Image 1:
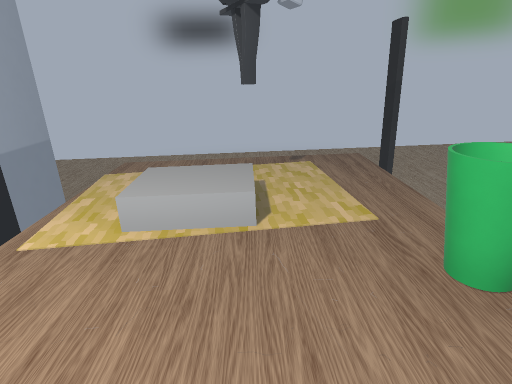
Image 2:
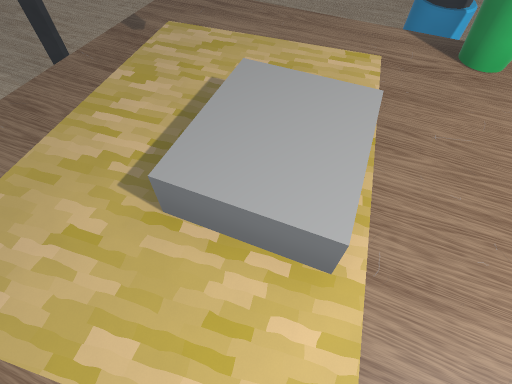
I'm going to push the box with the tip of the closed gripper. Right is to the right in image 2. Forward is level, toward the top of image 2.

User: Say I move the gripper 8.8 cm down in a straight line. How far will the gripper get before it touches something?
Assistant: All the way
